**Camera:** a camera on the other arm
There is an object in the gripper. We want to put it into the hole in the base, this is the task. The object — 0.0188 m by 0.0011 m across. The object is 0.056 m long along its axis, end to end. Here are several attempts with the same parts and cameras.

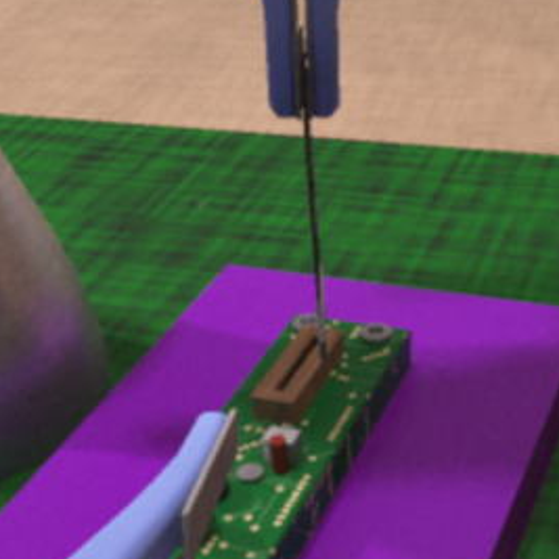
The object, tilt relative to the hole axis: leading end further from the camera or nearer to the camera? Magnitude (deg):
nearer, 1.9 degrees

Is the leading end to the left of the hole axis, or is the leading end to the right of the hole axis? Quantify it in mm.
right, 5.0 mm

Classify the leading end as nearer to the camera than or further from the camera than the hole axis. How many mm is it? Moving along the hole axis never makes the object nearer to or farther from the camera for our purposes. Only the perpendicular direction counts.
further, 1.9 mm

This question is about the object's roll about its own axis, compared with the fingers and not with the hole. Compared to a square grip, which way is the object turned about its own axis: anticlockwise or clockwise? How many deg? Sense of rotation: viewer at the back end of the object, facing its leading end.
clockwise, 0.1 degrees
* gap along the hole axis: 4.3 mm

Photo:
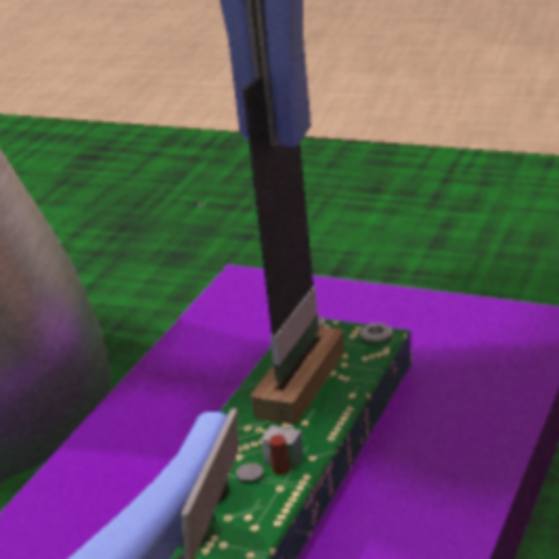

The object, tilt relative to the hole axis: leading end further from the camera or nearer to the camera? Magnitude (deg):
0.0 degrees

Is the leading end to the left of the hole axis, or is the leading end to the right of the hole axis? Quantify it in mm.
0.0 mm

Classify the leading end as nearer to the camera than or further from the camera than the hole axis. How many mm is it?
0.0 mm

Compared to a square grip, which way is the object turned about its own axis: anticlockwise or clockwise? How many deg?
0.0 degrees
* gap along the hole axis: 1.3 mm

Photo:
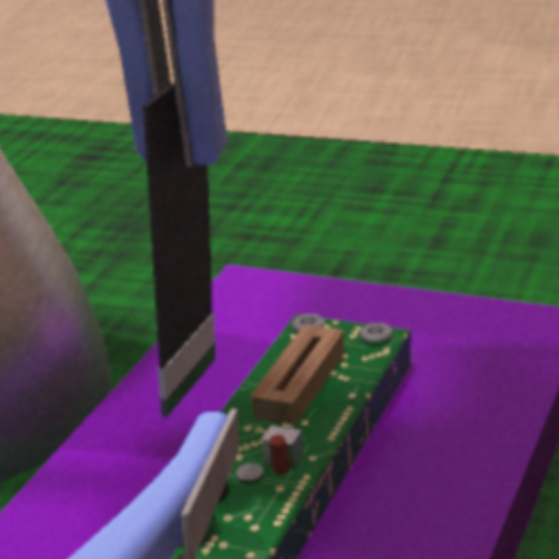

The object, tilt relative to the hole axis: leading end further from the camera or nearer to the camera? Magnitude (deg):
further, 2.9 degrees

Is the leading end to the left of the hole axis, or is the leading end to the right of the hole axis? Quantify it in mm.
left, 20.1 mm

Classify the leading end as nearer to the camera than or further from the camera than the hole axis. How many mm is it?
nearer, 15.1 mm

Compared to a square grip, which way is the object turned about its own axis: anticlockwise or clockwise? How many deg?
clockwise, 11.8 degrees
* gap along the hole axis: 7.3 mm

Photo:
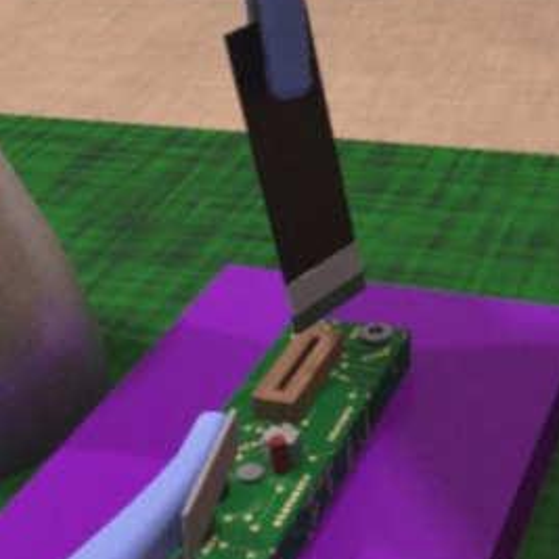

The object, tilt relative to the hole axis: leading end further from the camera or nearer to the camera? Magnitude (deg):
nearer, 2.7 degrees

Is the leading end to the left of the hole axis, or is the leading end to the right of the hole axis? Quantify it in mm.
right, 7.1 mm

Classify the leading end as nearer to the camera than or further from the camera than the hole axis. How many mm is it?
further, 2.6 mm

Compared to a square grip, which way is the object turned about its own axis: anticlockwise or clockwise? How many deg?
anticlockwise, 29.3 degrees
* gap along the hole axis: 9.0 mm

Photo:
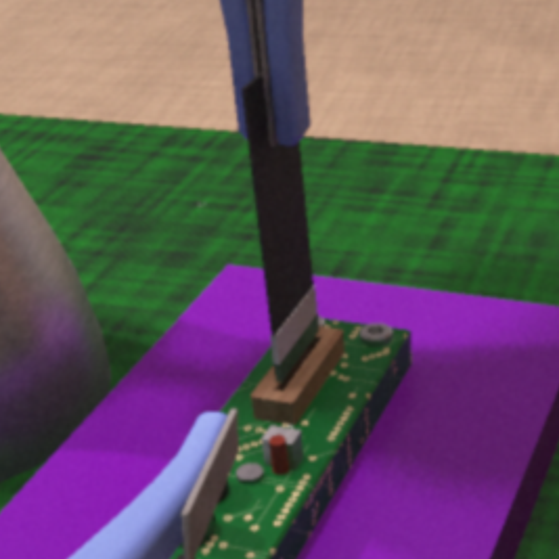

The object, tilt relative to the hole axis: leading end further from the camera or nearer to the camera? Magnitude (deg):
nearer, 0.1 degrees

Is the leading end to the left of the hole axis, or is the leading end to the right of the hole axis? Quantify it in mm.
0.0 mm

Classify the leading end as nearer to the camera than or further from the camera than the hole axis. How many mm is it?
0.0 mm

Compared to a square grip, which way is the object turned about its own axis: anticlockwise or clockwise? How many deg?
0.0 degrees
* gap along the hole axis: 1.4 mm

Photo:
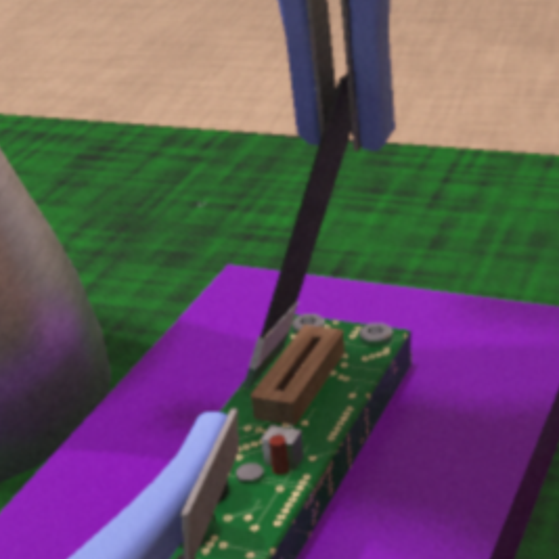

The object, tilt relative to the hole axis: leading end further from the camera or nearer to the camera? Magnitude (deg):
nearer, 2.6 degrees

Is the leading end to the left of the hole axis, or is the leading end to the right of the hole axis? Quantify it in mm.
left, 6.4 mm

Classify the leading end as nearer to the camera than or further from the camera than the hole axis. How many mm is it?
nearer, 12.6 mm

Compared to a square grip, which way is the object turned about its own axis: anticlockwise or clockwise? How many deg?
anticlockwise, 5.6 degrees
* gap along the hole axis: 7.7 mm

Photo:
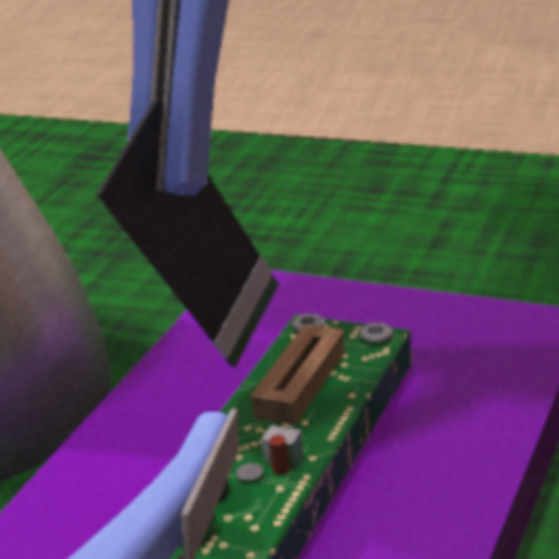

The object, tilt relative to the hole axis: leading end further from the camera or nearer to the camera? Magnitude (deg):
further, 27.0 degrees

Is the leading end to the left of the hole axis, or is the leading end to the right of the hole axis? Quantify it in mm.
left, 7.3 mm

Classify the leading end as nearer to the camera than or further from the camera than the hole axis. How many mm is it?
further, 3.9 mm

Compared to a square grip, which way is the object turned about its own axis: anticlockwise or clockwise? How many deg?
clockwise, 2.2 degrees
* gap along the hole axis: 6.8 mm

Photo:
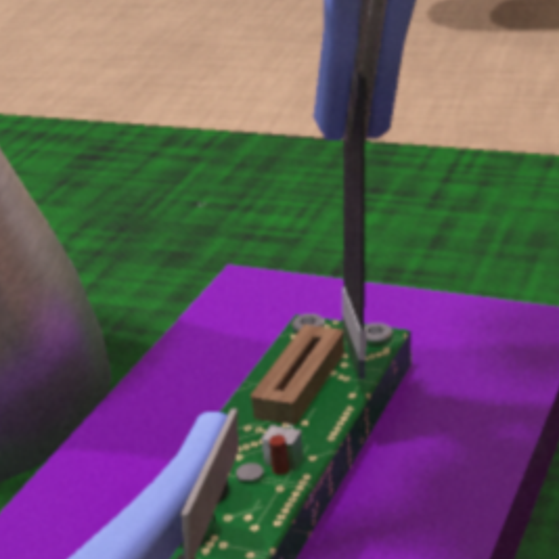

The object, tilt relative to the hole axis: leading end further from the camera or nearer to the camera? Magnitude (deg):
nearer, 3.6 degrees

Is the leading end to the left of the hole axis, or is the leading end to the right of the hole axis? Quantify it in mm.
right, 10.5 mm

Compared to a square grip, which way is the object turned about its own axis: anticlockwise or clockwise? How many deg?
clockwise, 7.7 degrees
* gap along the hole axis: 0.7 mm
